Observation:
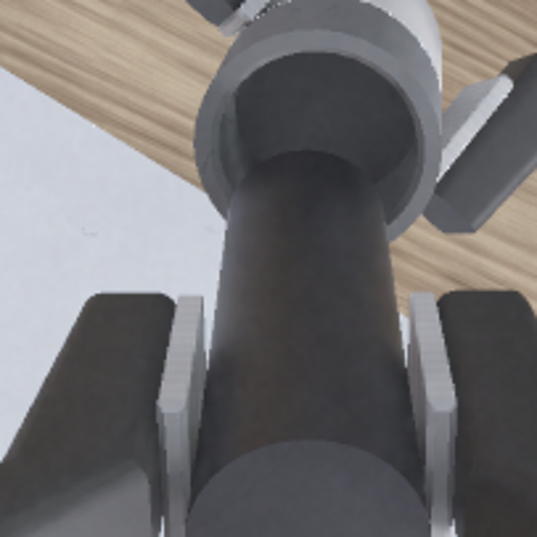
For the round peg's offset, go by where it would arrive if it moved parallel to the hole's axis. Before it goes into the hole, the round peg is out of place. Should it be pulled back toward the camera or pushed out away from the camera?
Pulled back
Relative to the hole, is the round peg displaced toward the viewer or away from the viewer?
Away from the viewer
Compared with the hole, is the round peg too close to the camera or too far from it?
Too far
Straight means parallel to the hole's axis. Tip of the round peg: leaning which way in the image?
Left
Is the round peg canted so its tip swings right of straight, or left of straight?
Left
